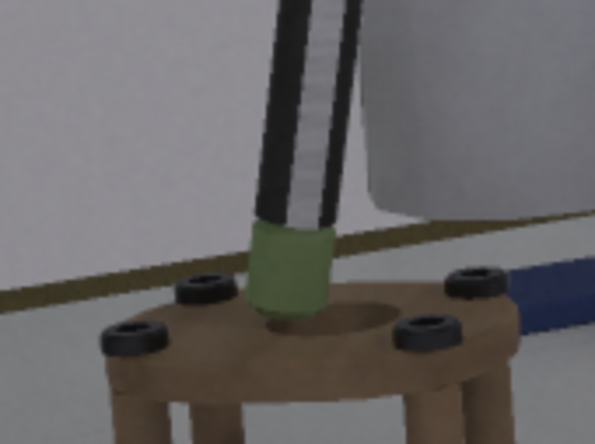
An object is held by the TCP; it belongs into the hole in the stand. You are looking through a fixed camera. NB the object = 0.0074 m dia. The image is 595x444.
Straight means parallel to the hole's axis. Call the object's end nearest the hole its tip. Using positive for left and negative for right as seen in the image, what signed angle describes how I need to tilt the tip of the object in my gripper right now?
-11°
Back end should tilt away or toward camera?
away
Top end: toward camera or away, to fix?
away
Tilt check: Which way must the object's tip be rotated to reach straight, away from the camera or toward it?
The tip must be rotated 4° toward the camera.
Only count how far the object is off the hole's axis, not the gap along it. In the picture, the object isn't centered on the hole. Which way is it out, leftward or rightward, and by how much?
Leftward, 4.3 mm
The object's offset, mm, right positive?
-4.3 mm
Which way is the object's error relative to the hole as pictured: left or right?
Left
